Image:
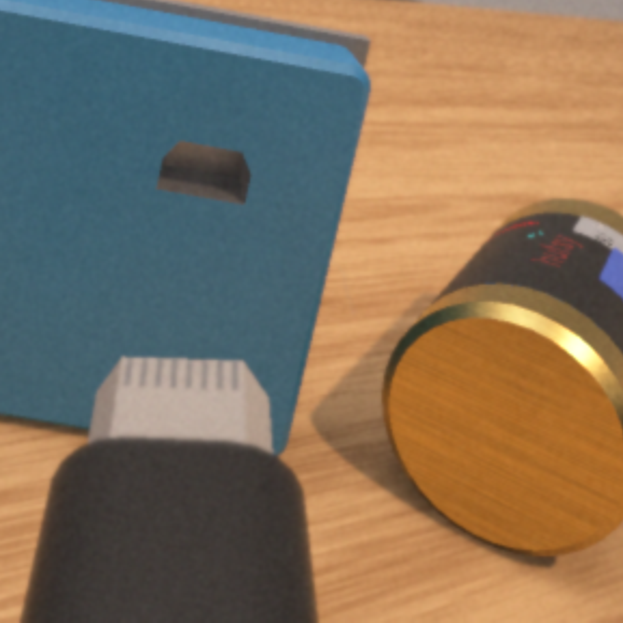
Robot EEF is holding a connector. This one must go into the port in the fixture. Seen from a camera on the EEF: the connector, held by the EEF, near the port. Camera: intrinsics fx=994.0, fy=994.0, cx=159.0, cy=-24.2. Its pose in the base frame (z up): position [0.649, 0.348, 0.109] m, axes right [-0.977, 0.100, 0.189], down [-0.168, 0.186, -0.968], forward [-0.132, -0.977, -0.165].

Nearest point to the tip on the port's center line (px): [250, 492]
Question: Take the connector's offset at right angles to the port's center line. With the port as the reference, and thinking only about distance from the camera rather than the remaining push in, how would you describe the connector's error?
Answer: Closer to the camera than the target
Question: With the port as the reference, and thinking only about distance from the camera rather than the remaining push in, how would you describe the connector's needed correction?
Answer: Further from the camera
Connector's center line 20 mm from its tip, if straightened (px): [190, 580]
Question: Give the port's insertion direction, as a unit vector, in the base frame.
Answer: [-0.10, -1.00, 0.00]
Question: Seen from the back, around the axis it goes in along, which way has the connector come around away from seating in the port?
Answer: Counterclockwise
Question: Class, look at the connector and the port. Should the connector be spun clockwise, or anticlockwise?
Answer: clockwise
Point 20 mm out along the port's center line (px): [212, 222]
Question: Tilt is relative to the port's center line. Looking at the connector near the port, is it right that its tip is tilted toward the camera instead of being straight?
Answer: Yes
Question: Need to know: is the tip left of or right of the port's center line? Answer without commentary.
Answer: Left
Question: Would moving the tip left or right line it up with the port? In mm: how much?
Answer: Right, 5.1 mm
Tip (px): [182, 401]
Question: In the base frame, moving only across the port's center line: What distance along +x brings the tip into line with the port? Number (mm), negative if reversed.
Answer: -7.5
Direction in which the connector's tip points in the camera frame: [0.06, -0.25, 0.97]
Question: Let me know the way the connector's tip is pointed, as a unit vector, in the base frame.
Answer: [-0.14, -0.99, 0.09]
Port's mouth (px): [205, 171]
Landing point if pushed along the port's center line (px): [169, 120]
